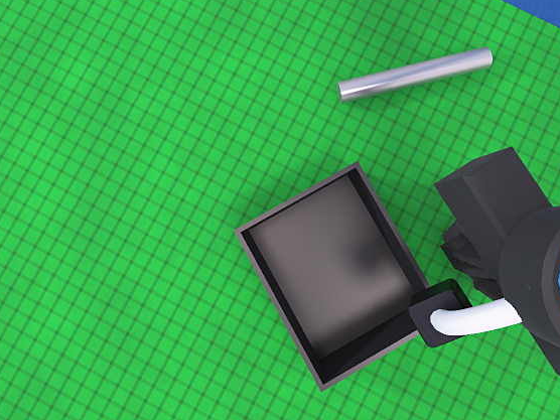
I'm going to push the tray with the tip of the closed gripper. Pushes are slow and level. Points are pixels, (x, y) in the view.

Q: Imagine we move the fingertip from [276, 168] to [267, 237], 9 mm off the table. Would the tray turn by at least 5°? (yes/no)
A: yes
